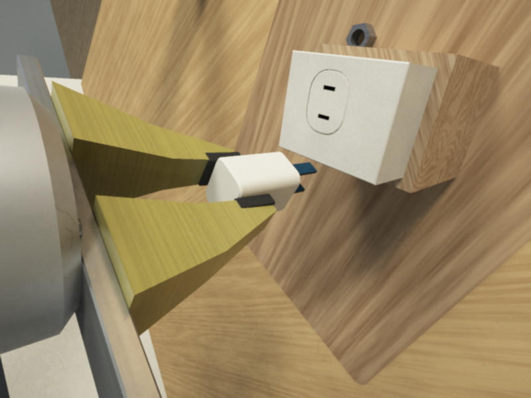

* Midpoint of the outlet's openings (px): [326, 102]
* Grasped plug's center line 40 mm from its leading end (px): [241, 188]
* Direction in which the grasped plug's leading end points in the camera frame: [0.77, -0.16, 0.62]
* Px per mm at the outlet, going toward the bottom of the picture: 2.3
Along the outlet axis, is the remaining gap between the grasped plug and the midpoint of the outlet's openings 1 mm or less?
No
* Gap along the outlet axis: 2.9 mm
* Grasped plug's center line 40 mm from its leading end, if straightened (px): [242, 189]
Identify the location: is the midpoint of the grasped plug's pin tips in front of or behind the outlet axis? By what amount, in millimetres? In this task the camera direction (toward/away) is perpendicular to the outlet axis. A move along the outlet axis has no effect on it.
Behind, 12.0 mm
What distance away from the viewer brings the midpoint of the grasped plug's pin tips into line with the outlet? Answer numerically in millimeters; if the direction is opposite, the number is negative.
-12.0
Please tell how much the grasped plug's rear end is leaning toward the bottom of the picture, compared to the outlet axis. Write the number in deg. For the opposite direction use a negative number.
-1
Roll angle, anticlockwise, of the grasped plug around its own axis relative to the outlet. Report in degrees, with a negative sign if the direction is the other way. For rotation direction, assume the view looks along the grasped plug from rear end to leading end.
-24
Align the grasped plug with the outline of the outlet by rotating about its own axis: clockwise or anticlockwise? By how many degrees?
Anticlockwise, 24°
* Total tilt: 1°
